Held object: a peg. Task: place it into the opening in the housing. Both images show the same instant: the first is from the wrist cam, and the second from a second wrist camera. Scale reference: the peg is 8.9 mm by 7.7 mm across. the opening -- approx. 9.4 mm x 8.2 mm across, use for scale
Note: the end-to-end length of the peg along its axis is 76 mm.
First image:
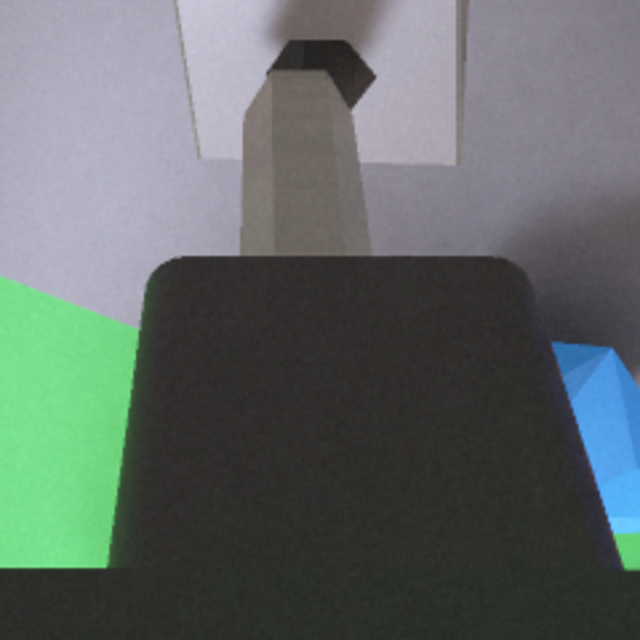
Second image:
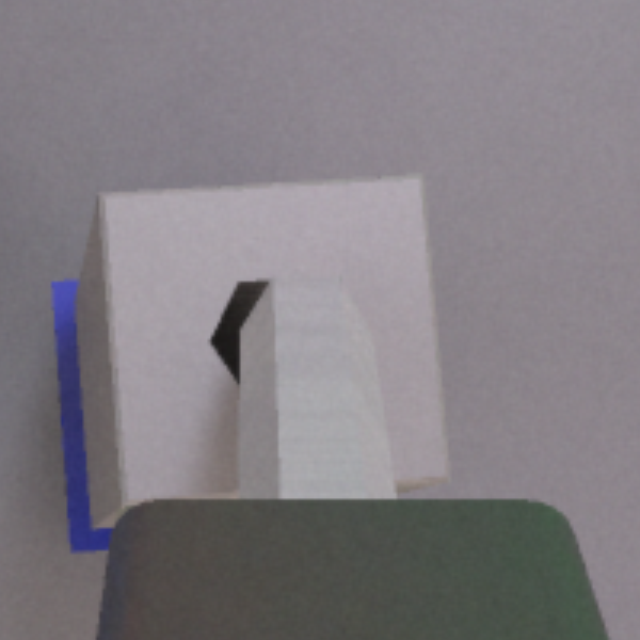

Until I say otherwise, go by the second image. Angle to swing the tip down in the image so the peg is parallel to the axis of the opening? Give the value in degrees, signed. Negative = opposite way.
27
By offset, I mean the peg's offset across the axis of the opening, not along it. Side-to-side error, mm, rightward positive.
1 mm
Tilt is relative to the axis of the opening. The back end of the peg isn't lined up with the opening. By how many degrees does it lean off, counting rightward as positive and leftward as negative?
-6°
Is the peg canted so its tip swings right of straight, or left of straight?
Right
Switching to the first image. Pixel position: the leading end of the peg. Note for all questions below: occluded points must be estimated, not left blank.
(298, 113)
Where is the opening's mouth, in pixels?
(321, 75)
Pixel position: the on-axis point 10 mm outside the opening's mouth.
(310, 164)
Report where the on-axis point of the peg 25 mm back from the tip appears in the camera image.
(305, 235)
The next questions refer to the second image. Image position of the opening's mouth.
(275, 337)
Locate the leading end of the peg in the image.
(305, 328)
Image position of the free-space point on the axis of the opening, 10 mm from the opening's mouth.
(294, 320)
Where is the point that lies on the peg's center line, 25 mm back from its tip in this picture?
(315, 474)
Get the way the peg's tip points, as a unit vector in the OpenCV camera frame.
[-0.01, -0.37, 0.93]
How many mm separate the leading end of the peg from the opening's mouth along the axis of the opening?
4 mm
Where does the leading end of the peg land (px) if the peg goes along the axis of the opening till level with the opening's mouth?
(297, 335)
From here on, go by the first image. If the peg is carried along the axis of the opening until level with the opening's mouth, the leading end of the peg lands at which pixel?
(303, 75)
